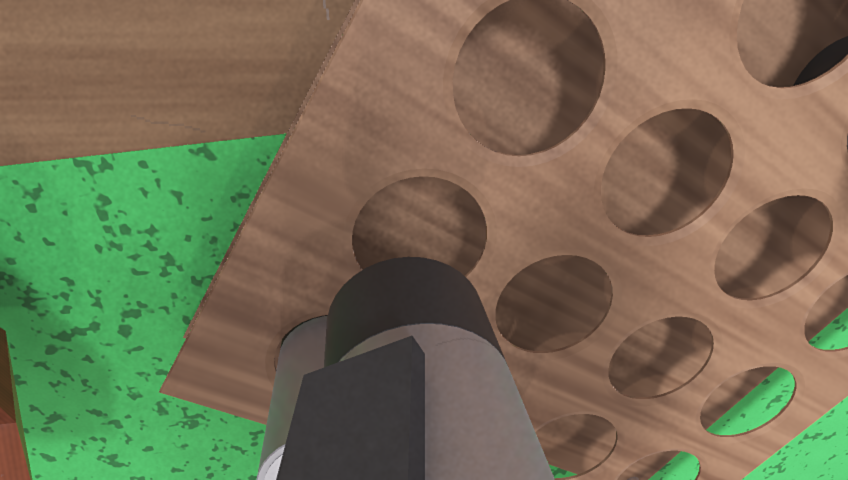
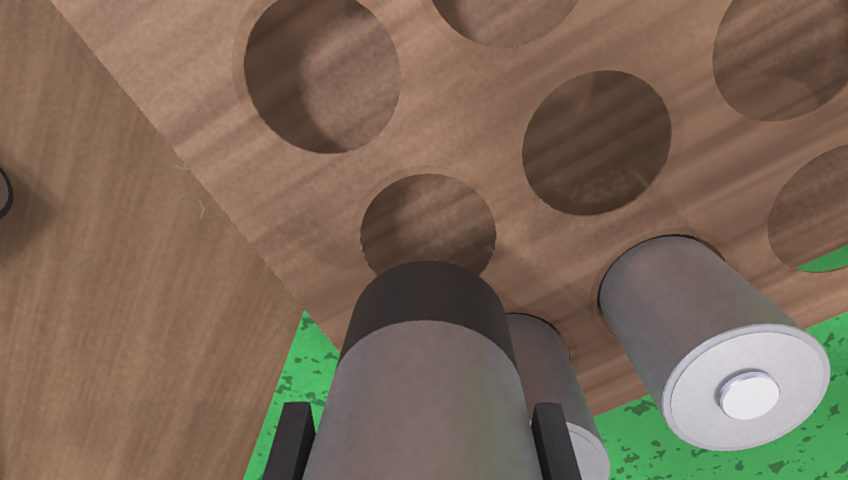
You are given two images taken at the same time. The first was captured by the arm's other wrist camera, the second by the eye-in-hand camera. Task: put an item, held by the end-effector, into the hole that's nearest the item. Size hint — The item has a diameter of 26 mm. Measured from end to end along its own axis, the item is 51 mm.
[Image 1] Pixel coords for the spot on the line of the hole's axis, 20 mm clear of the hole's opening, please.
[434, 299]

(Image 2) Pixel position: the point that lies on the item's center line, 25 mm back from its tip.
[424, 443]

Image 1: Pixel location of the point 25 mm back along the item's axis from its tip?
[426, 445]

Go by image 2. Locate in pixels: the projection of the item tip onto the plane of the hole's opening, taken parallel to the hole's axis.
[428, 266]

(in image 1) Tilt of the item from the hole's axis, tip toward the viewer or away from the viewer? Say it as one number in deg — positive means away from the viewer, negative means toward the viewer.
+2

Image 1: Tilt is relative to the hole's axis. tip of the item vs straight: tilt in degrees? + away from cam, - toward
+2°

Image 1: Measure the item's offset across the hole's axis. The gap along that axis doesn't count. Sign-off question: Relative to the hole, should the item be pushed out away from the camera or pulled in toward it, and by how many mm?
In toward the camera, 1.8 mm

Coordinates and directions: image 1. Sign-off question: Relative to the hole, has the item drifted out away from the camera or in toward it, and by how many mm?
Out away from the camera, 1.8 mm

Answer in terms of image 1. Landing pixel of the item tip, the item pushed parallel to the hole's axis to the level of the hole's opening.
[395, 254]

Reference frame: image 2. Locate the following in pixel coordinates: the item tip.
[428, 329]

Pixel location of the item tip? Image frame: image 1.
[406, 324]

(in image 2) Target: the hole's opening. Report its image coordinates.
[428, 240]

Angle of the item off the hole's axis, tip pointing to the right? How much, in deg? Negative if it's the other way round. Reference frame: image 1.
-1

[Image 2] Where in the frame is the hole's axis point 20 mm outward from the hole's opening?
[429, 290]

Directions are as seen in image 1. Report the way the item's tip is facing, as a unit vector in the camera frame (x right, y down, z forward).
[-0.13, -0.46, 0.88]

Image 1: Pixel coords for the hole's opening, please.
[420, 242]
